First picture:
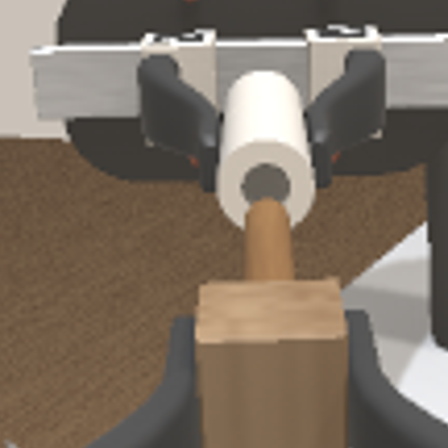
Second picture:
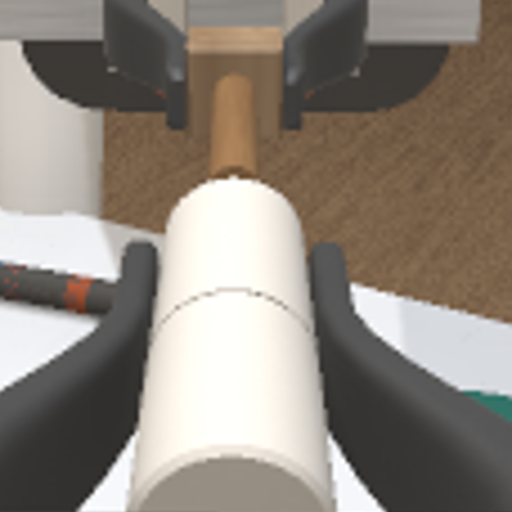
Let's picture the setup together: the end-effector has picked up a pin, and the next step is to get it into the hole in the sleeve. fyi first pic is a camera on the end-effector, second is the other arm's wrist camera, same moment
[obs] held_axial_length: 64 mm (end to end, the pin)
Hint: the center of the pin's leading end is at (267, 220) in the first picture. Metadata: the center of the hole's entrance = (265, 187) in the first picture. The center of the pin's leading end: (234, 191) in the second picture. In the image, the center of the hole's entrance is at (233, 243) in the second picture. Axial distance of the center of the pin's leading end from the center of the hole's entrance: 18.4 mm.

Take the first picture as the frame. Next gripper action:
It's lined up and straight, so push it straight in.
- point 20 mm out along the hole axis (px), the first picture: (267, 224)
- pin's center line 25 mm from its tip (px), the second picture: (234, 134)
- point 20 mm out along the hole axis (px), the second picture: (234, 187)
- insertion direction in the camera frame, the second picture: [-0.01, 0.34, -0.94]
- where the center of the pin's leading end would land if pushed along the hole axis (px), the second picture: (233, 243)
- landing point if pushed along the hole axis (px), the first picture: (265, 187)
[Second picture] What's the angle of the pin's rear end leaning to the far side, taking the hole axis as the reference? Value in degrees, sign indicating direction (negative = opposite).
0
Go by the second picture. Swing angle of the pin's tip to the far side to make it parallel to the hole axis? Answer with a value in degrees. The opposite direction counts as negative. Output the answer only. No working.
0
